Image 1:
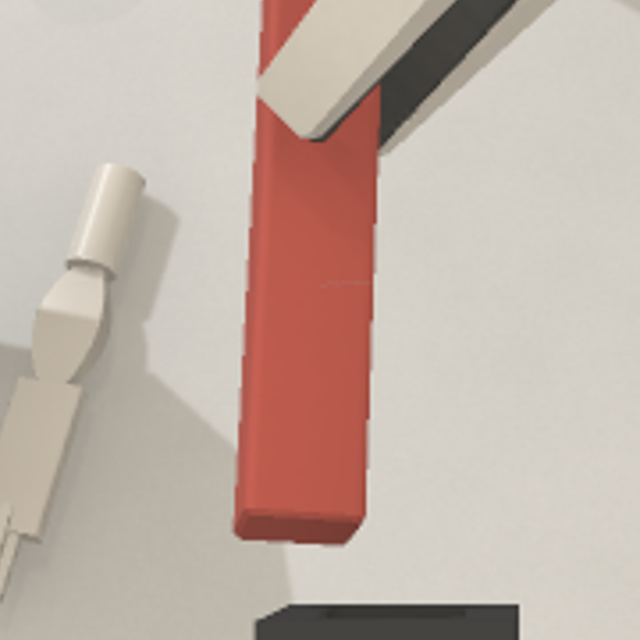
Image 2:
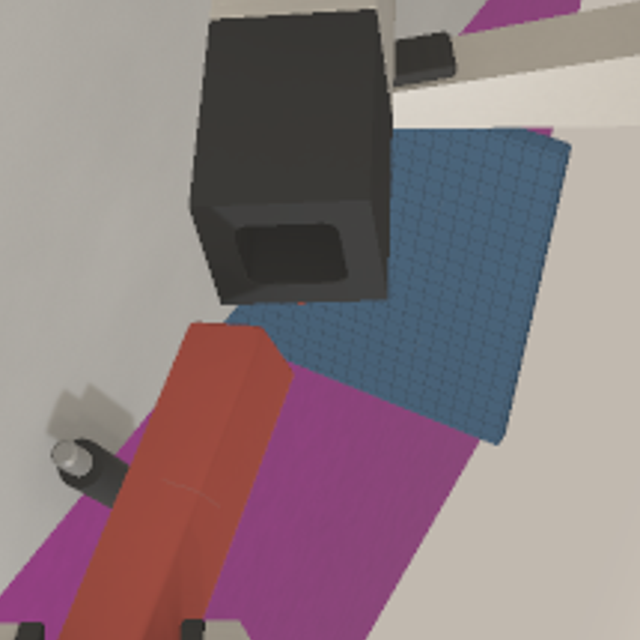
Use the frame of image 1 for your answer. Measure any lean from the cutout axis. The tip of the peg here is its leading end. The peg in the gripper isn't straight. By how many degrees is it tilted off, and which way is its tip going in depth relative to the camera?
15°, tip toward the camera
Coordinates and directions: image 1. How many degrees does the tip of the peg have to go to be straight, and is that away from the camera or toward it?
15°, away from the camera
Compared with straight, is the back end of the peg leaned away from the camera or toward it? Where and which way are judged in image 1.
Away from the camera
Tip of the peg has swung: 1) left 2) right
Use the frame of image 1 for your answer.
1
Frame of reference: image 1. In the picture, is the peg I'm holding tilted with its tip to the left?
Yes
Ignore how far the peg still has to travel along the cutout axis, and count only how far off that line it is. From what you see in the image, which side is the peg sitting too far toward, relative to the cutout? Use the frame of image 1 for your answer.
The left
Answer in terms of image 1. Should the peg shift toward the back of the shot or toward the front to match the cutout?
Toward the front
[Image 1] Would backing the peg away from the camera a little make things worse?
Yes
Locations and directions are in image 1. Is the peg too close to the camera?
No.
